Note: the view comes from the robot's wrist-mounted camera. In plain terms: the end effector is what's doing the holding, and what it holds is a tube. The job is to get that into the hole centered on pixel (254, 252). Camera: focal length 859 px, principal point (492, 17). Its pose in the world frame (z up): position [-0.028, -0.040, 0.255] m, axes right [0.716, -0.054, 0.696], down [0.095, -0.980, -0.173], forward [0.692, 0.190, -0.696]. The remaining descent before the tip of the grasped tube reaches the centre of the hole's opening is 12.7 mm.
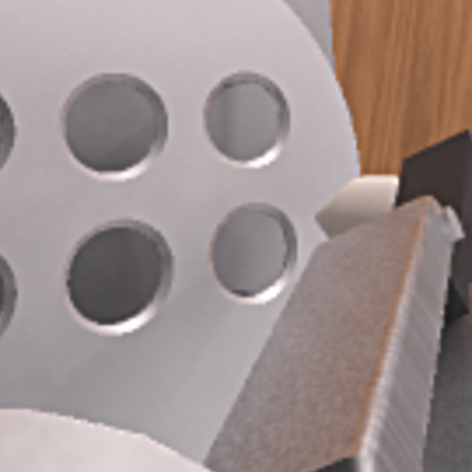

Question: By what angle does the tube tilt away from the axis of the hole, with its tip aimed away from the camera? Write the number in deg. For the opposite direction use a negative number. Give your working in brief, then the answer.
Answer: If it were straight, the tube would be seen about 33° from end-on
It's seen about 33° from end-on
Its tail end leans 33 - 33 = 0°
Answer: 0

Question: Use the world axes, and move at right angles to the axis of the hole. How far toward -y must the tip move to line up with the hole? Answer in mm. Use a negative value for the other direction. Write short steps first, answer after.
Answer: Move toward the bottom of the picture ≈ 8.8 mm, along [-0.08, -1.00, 0.00]
Move further from the camera ≈ -11.2 mm, along [1.00, -0.08, 0.00]
y: 8.8 × -1.0 + -11.2 × -0.08 = -7.9 mm
Answer: 7.9

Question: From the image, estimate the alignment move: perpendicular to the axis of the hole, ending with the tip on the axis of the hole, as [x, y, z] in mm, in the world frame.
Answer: [-11.9, -7.9, 0.0]

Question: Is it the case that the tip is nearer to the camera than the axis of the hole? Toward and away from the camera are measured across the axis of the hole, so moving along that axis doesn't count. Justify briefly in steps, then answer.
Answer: Tip at (323, 216), hole at (254, 252)
Gap along the axis ≈ 12.7 mm
Pushed straight in, it lands at (296, 217)
Its miss has a component of 39.0 px further from the camera
Scale that way ≈ 3.49 px/mm
Offset = 39.0 / 3.49 = 11.2 mm
Answer: no

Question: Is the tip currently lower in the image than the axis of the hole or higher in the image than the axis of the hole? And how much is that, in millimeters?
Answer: higher, 8.8 mm

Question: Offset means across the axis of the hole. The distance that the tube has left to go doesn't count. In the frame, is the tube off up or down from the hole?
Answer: up

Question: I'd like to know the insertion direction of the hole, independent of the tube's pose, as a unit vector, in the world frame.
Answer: [0.00, 0.00, -1.00]
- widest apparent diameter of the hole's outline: 89 px
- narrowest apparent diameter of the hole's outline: 76 px
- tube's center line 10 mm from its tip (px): (346, 218)
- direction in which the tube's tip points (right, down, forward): [-0.69, 0.12, 0.72]
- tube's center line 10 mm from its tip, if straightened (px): (346, 216)
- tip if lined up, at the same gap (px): (281, 253)
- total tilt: 3 degrees
